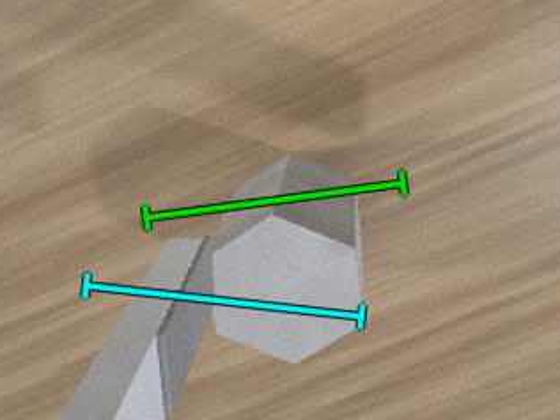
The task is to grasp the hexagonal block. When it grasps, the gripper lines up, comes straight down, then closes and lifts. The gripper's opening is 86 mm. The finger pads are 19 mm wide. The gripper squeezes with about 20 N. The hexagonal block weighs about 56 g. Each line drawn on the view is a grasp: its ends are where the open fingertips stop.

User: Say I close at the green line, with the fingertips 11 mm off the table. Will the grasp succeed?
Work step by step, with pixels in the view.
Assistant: Open fingertips: [146, 217] and [403, 183]
Way in: clear.
The fingers overlap it by 31 mm from their tips.
Width at the pads: 41 mm
Once gripped, the pads press on it head-on.
Weight: about 56 g
Center of mass: [292, 248], 13 mm horizontally from the middle of where it's gripped
The pads can hold that.
Answer: Yes
